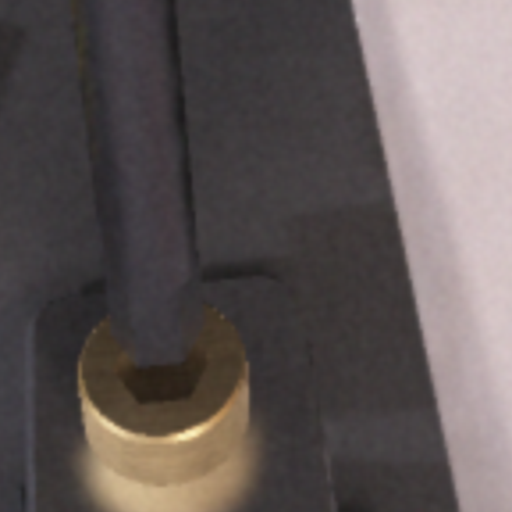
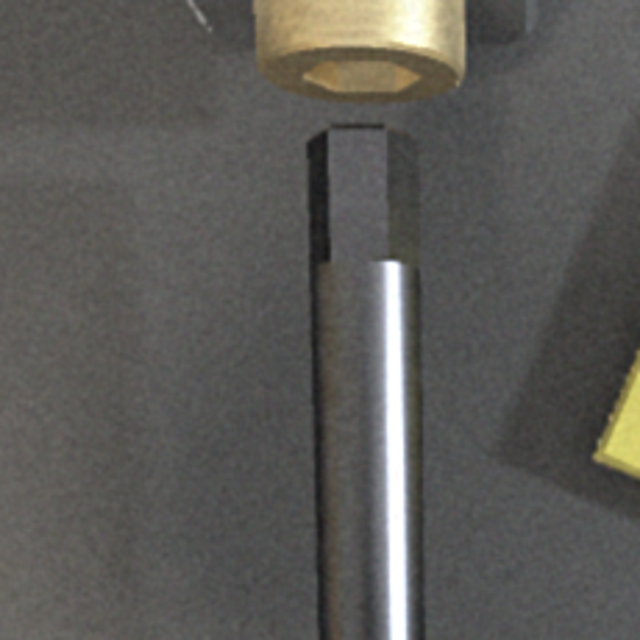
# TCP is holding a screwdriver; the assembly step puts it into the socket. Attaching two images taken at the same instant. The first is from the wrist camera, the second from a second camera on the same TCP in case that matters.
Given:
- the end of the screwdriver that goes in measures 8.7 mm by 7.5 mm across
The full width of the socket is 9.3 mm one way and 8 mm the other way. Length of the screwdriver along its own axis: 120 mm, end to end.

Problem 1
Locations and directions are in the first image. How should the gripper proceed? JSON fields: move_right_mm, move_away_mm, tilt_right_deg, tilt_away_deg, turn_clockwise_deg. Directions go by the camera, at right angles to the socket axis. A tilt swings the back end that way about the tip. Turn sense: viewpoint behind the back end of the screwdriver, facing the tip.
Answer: {"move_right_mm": 0.0, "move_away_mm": 0.0, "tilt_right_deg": 0, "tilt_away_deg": 0, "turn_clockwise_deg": 0}
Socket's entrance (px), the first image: (161, 363)
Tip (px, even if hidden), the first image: (158, 332)
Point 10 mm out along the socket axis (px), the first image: (153, 288)
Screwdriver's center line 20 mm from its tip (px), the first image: (141, 176)
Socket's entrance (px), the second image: (361, 76)
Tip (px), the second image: (362, 134)
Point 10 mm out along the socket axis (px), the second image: (364, 214)
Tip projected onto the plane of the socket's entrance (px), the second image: (361, 76)
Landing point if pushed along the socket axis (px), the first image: (161, 363)
